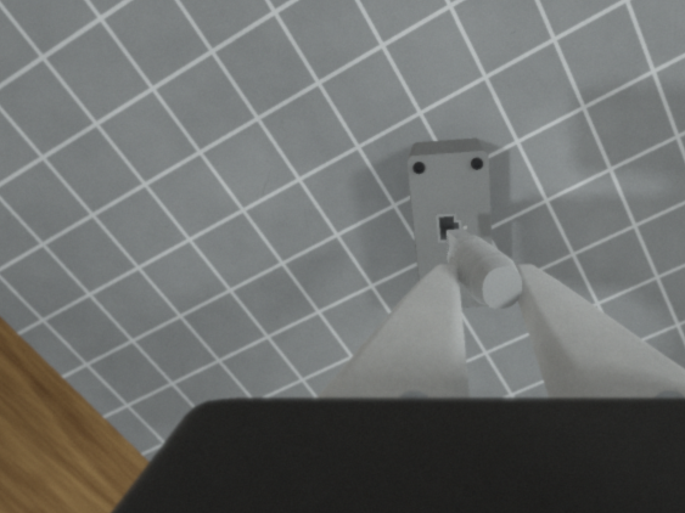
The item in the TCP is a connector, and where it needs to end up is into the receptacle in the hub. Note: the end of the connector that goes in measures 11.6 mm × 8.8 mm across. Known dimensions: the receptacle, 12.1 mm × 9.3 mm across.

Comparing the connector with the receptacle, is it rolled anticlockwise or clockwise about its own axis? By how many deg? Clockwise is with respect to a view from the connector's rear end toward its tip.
clockwise, 4°
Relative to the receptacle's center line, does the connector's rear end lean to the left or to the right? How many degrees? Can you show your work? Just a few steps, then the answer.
Tip at (454, 244)
30 mm back along its center line: (483, 270)
If it were straight, that would be at (458, 291)
The difference has a component of 25.8 px to the right
At about 3.29 px/mm, that's 25.8 / 3.29 = 7.8 mm
Its rear end leans asin(7.8 / 30) = 15° that way, so its tip points to the left
Answer: right, 15°
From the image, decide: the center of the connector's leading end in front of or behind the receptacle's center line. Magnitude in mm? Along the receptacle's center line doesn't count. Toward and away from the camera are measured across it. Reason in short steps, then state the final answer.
Tip at (454, 244), receptacle at (447, 228)
Gap along the axis ≈ 29.4 mm
Pushed straight in, it lands at (452, 213)
Its miss has a component of 13.9 px toward the viewer
Scale that way ≈ 1.96 px/mm
Offset = 13.9 / 1.96 = 7.1 mm
Answer: in front, 7.1 mm
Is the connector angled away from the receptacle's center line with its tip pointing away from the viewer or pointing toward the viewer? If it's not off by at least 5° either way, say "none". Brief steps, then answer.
Tip at (454, 244)
30 mm back along its center line: (483, 270)
If it were straight, that would be at (458, 291)
The difference has a component of 16.7 px toward the viewer
At about 2.88 px/mm, that's 16.7 / 2.88 = 5.8 mm
Its rear end leans asin(5.8 / 30) = 11° that way, so its tip points away from the viewer
Answer: away
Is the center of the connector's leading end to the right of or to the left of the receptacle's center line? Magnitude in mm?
right, 2.9 mm
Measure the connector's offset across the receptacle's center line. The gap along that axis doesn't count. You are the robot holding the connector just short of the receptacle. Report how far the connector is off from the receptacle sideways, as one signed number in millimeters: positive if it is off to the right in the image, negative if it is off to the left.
+2.9 mm
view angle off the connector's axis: 23°
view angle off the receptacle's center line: 25°
